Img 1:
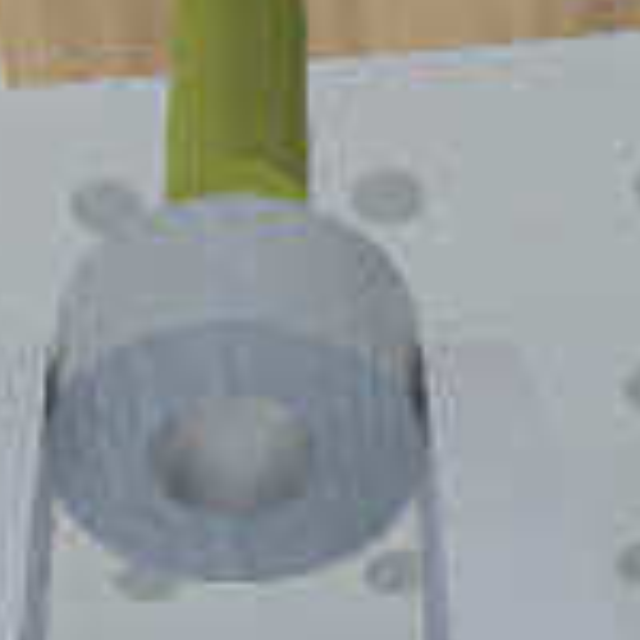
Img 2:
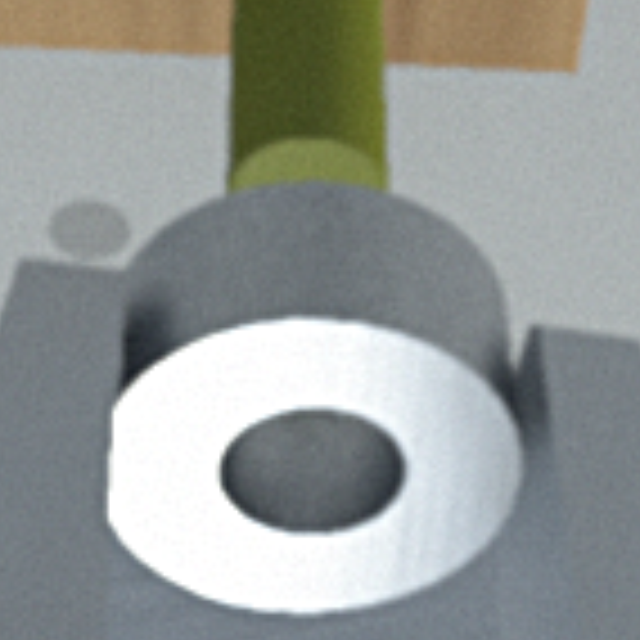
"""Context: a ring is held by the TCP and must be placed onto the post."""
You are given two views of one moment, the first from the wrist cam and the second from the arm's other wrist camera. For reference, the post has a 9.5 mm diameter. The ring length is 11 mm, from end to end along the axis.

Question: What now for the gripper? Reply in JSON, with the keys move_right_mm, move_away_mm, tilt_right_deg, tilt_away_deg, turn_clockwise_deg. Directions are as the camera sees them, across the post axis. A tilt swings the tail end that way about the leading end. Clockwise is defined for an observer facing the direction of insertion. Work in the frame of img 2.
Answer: {"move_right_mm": 0.0, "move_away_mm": 0.0, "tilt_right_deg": -1, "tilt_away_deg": 0, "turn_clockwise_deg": 0}
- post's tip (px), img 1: [237, 216]
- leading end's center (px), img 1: [237, 328]
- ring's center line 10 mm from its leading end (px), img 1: [234, 448]
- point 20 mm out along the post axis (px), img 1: [236, 445]
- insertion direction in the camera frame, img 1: [0.00, -0.61, 0.79]
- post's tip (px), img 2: [307, 200]
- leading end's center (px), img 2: [308, 325]
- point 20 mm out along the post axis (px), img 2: [308, 459]
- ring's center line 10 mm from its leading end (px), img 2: [310, 461]
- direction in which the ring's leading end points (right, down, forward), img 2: [-0.02, -0.61, 0.79]
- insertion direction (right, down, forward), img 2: [-0.01, -0.61, 0.79]
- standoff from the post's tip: 10.2 mm
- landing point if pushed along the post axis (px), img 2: [307, 200]
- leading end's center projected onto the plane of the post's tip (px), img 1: [237, 217]
